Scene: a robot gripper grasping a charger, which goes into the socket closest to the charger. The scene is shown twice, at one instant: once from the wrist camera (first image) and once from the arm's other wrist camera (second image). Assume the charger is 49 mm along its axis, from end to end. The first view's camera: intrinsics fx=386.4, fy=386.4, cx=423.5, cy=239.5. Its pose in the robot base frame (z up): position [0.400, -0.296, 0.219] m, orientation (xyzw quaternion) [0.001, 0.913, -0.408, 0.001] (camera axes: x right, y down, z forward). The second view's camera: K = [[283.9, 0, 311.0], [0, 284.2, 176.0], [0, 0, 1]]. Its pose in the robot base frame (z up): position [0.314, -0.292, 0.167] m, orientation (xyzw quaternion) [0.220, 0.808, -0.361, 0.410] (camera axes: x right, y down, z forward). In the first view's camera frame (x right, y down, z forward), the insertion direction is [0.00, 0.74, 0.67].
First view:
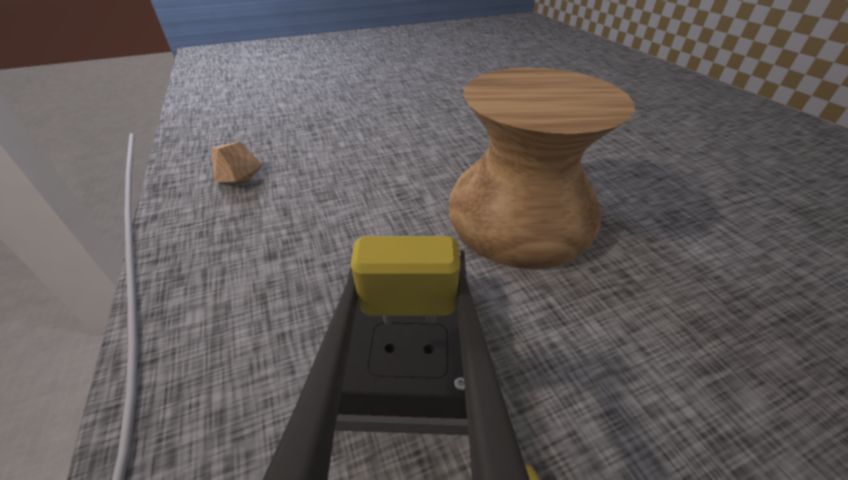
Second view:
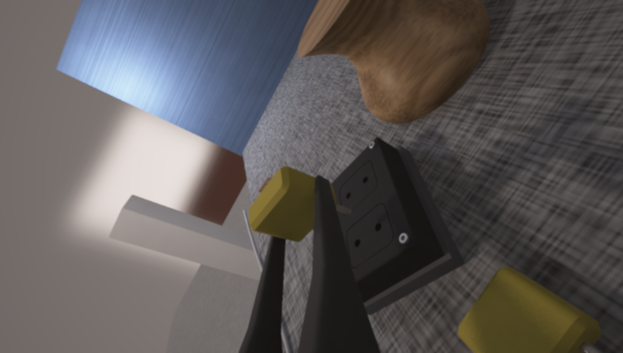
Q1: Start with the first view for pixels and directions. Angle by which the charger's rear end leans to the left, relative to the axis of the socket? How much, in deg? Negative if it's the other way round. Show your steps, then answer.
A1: Tip at (409, 320)
30 mm back along its center line: (407, 281)
If it were straight, that would be at (407, 274)
The difference has a component of 0.5 px to the left
At about 2.54 px/mm, that's 0.5 / 2.54 = 0.2 mm
Its rear end leans asin(0.2 / 30) = 0° that way
Answer: 0
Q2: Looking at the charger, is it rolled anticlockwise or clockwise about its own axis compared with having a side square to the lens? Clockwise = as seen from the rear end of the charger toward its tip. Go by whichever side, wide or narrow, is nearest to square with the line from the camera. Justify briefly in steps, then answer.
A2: Across its tip, its midline runs from (383, 320) to (435, 320)
Square to the camera, that would run from (383, 322) to (435, 318)
So it's rolled about 4° clockwise
Answer: clockwise
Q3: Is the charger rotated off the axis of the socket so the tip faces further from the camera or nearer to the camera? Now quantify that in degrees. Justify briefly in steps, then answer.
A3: If it were straight, the charger would be seen about 36° from end-on
It's seen about 30° from end-on
Its rear end leans 36 - 30 = 6° nearer to the camera, so its tip points further from the camera
Answer: 6° further
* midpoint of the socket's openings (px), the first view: (409, 348)
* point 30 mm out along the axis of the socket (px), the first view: (407, 310)
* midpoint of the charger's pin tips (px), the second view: (339, 221)
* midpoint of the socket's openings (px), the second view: (367, 235)
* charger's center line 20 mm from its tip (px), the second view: (311, 212)
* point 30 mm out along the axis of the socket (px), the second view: (328, 218)
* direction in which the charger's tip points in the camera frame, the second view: [0.81, 0.33, 0.49]
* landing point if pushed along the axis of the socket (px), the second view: (368, 234)
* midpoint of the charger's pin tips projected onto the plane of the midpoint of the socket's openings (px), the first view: (411, 348)
